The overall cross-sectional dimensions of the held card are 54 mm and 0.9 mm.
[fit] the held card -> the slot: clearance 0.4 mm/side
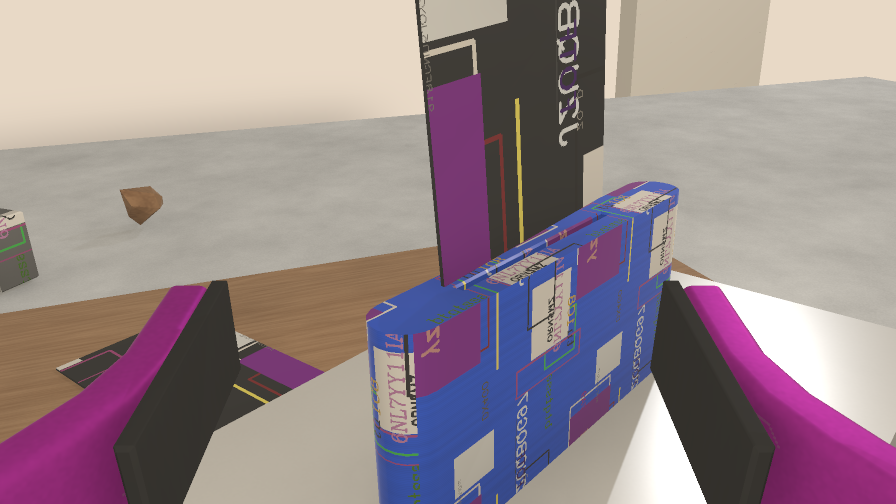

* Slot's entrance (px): (540,245)
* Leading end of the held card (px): (530,236)
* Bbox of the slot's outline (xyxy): [457, 212, 606, 288]
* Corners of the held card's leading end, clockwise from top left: (446,283), (595,197), (599,198), (449,285)
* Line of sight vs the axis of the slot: 68°
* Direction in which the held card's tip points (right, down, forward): [0.08, 0.89, 0.44]
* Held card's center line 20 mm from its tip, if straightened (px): (532,144)
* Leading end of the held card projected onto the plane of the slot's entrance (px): (530,250)
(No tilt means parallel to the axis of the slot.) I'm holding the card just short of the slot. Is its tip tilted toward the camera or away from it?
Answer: Away from the camera.
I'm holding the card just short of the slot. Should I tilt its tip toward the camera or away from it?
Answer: Toward the camera.
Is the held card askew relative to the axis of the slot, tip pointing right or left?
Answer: Right
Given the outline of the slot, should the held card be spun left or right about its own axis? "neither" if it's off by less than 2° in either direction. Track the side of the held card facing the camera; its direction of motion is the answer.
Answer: Right
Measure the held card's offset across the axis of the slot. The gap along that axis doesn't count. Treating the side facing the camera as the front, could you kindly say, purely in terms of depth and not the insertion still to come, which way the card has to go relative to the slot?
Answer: Toward the back
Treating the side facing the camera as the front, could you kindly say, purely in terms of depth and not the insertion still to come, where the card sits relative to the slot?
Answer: In front of it
